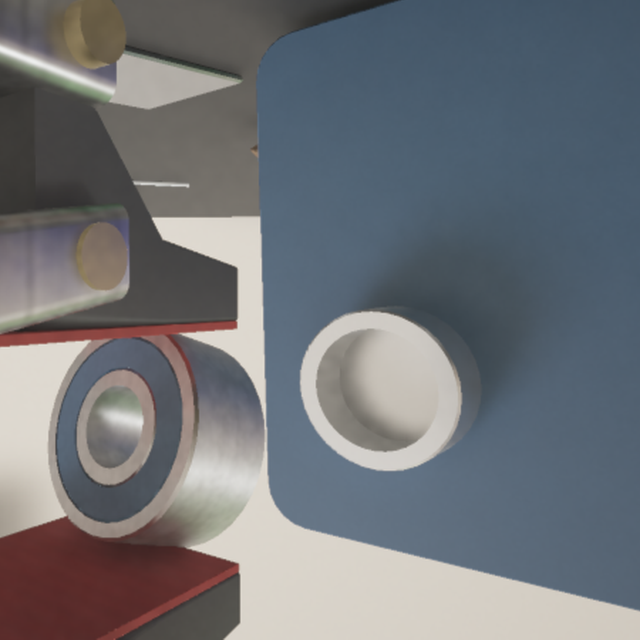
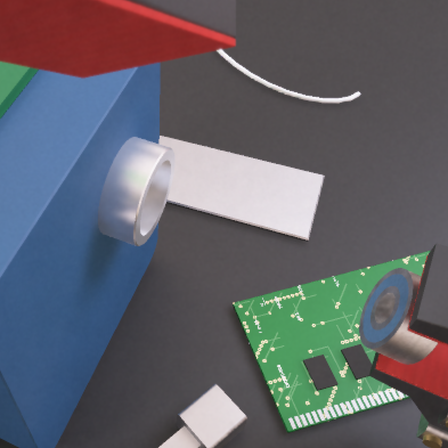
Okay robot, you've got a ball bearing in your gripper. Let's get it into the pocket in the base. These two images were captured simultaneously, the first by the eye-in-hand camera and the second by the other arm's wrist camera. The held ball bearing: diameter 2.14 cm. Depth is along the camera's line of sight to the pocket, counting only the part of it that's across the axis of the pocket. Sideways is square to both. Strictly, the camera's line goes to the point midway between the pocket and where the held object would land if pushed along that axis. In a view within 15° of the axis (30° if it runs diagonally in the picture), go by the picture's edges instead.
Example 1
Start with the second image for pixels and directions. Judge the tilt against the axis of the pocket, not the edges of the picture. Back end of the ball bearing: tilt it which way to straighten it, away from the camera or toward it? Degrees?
Toward the camera, 19°
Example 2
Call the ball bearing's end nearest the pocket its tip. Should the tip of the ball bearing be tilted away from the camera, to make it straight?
Yes
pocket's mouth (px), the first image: (373, 390)
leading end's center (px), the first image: (181, 441)
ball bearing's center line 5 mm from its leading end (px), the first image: (148, 433)
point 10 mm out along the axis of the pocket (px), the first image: (348, 398)
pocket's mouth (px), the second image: (156, 198)
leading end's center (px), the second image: (384, 307)
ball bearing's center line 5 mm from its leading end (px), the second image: (403, 316)
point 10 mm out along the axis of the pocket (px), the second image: (190, 209)
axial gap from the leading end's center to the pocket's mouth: 63.6 mm
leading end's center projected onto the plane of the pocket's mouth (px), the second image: (146, 223)
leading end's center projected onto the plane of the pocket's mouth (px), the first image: (410, 369)
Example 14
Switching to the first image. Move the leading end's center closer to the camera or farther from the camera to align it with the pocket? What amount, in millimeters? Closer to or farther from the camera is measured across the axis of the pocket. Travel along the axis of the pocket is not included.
7.5 mm farther
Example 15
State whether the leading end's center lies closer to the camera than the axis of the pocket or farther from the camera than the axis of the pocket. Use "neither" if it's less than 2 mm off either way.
closer
